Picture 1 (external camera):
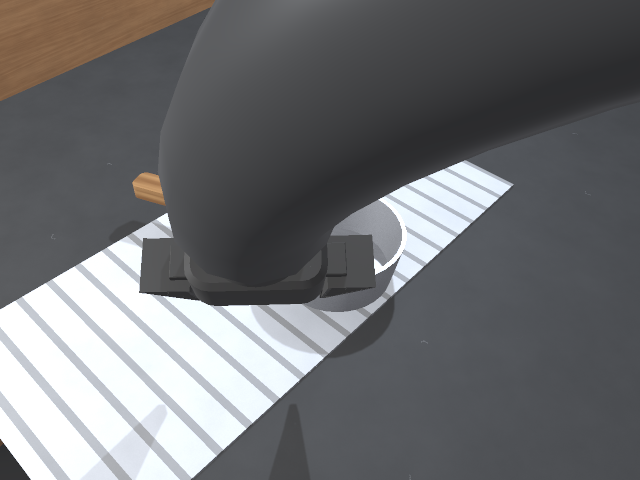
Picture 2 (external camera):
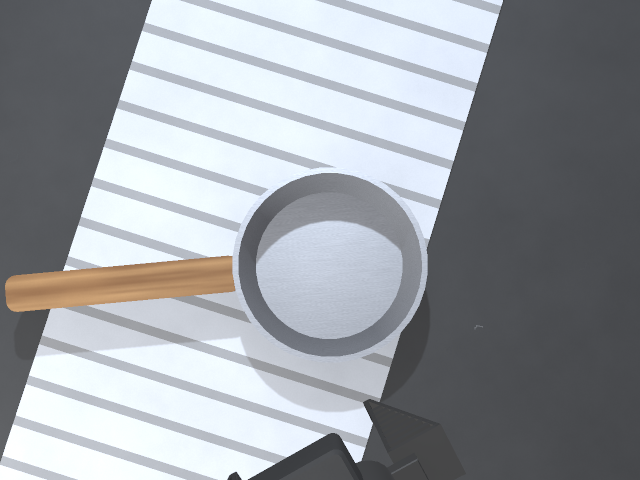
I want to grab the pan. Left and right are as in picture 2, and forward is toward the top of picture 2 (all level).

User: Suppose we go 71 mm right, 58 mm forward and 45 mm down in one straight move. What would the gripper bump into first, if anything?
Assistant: Nothing
